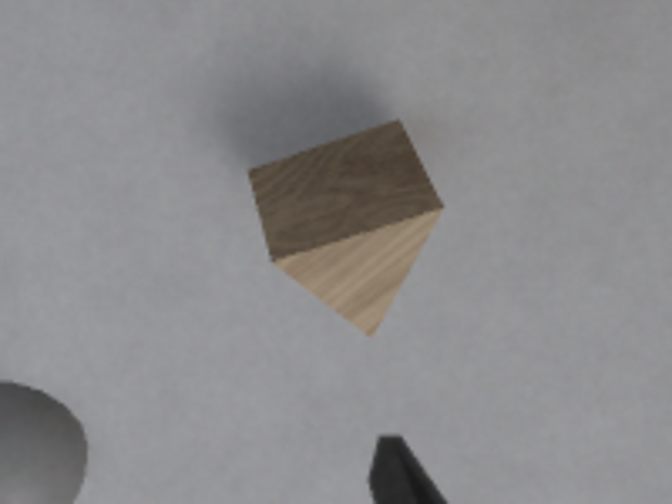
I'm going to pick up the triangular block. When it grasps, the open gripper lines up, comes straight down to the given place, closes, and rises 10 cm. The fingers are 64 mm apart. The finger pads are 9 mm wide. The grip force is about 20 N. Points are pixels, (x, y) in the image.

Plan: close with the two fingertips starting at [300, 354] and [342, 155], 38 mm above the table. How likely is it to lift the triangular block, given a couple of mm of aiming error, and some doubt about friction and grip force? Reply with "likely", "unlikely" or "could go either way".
could go either way
